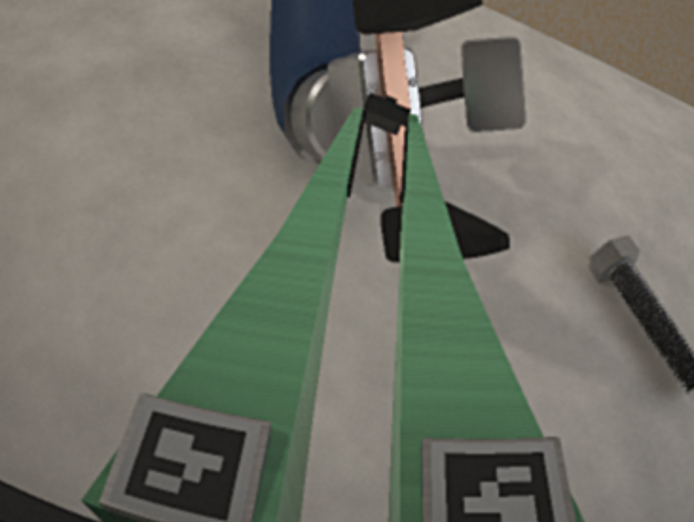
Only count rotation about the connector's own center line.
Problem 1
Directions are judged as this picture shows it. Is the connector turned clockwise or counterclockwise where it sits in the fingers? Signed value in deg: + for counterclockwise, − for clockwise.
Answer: -16
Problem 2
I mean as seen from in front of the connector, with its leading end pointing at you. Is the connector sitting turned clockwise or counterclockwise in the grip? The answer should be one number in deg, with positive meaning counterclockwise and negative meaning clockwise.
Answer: 16
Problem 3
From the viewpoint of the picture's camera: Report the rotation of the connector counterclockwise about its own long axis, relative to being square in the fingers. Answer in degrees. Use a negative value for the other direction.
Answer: -16
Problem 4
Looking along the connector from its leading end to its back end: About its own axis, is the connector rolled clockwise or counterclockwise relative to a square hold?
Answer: counterclockwise
